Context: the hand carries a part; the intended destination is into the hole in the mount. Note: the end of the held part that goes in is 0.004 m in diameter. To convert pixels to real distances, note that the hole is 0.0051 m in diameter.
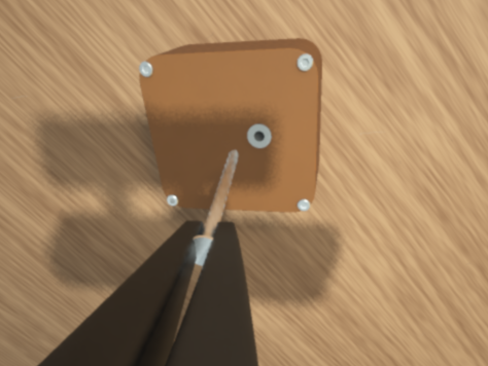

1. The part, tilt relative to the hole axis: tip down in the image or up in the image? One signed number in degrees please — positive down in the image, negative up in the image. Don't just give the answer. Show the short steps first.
Tip at x=235, y=150
50 mm back along its center line: x=218, y=205
If it were straight, that would be at x=197, y=206
The difference has a component of 2.5 px up in the image
At about 2.8 px/mm, that's 2.5 / 2.8 = 0.9 mm
Its rear end leans asin(0.9 / 50) = 1° that way, so its tip points down in the image
Answer: +1
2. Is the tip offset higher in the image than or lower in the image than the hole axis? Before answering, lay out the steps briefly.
Tip at x=235, y=150, hole at x=259, y=136
Gap along the axis ≈ 22.8 mm
Pushed straight in, it lands at x=246, y=133
Its miss has a component of 2.4 px up in the image
Scale that way ≈ 2.06 px/mm
Offset = 2.4 / 2.06 = 1.2 mm
Answer: higher
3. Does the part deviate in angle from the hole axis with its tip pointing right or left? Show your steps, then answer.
Tip at x=235, y=150
50 mm back along its center line: x=218, y=205
If it were straight, that would be at x=197, y=206
The difference has a component of 20.5 px right
At about 3.08 px/mm, that's 20.5 / 3.08 = 6.7 mm
Its rear end leans asin(6.7 / 50) = 8° that way, so its tip points left
Answer: left
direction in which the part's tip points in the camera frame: [0.07, -0.53, 0.85]
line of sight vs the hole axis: 21°
